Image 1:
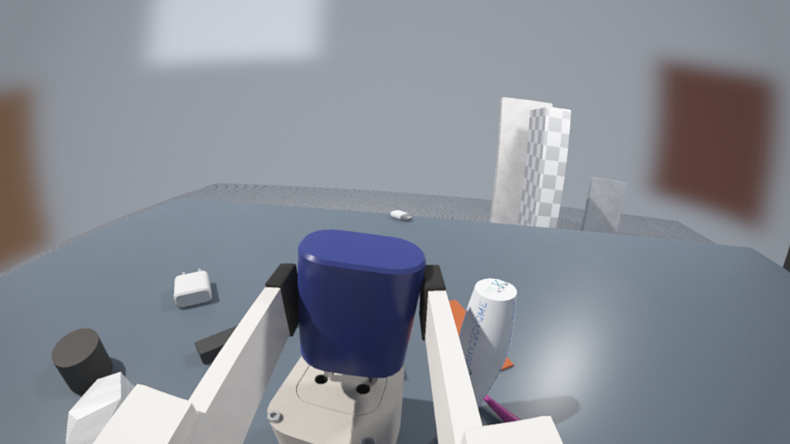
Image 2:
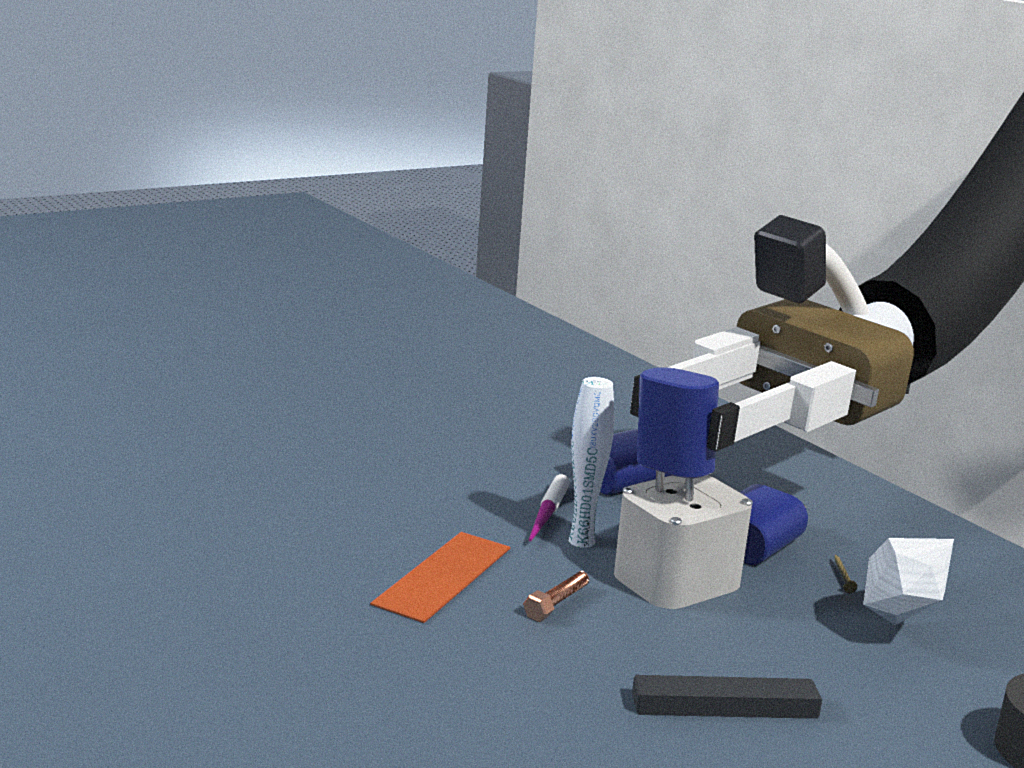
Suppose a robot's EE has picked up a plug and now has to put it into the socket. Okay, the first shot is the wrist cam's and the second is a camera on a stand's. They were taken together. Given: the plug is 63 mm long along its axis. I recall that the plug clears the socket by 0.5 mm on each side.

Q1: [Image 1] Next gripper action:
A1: Swing the plug's upper end 6° left and 3° away from the camera, pivoting on its bottom. Turn it 12° clockwise, as seen from its upper end. Move the plug 4.1 mm left and 2.4 mm toward the camera. Then slide it straight in.
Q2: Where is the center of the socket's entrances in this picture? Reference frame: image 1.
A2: (341, 384)
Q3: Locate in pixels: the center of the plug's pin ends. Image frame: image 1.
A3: (350, 377)
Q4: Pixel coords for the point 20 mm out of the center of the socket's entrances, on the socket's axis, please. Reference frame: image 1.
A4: (337, 351)
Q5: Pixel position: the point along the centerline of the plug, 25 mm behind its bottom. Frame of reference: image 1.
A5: (354, 336)
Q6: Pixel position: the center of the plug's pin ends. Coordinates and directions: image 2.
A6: (674, 495)
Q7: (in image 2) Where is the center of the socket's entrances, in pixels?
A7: (683, 498)
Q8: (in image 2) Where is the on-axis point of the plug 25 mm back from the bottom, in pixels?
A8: (676, 449)
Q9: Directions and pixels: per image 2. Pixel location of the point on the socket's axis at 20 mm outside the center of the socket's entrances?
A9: (687, 463)
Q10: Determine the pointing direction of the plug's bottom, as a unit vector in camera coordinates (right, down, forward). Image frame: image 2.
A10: [-0.01, 0.96, 0.26]
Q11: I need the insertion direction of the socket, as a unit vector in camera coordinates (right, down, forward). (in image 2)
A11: [-0.07, 0.93, 0.35]
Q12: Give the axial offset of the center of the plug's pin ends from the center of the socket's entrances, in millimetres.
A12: 1.4 mm
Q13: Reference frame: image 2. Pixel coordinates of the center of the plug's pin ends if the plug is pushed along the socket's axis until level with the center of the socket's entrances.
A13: (673, 497)
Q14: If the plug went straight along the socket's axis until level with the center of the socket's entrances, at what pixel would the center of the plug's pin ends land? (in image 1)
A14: (350, 379)
